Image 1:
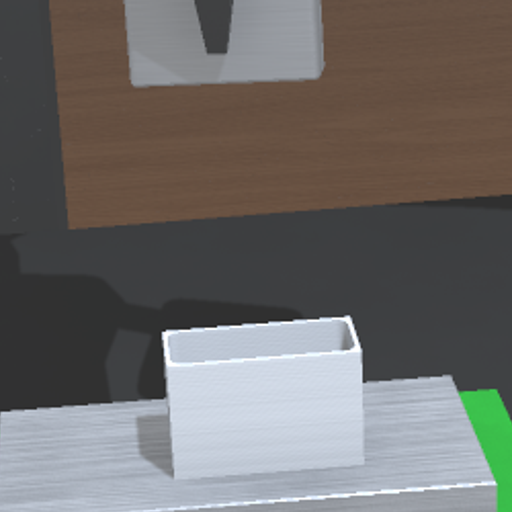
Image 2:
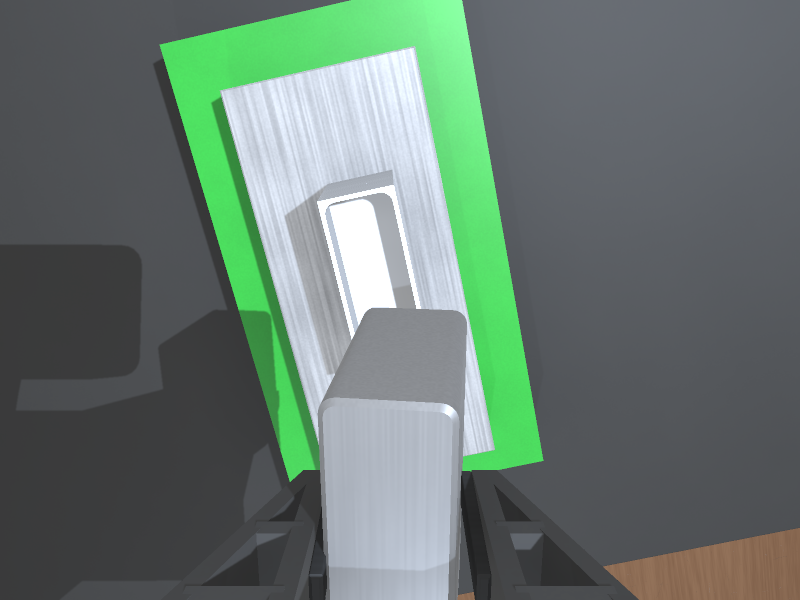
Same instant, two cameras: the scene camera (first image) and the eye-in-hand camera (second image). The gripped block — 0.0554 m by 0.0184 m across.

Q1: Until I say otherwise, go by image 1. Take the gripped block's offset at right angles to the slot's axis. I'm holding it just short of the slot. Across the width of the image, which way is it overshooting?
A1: To the left.
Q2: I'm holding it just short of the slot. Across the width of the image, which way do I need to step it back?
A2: To the right.
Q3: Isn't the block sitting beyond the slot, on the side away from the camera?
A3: No
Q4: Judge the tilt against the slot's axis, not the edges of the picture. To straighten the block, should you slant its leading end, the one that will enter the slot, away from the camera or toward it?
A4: away
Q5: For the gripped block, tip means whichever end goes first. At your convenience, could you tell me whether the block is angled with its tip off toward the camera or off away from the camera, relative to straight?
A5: Toward
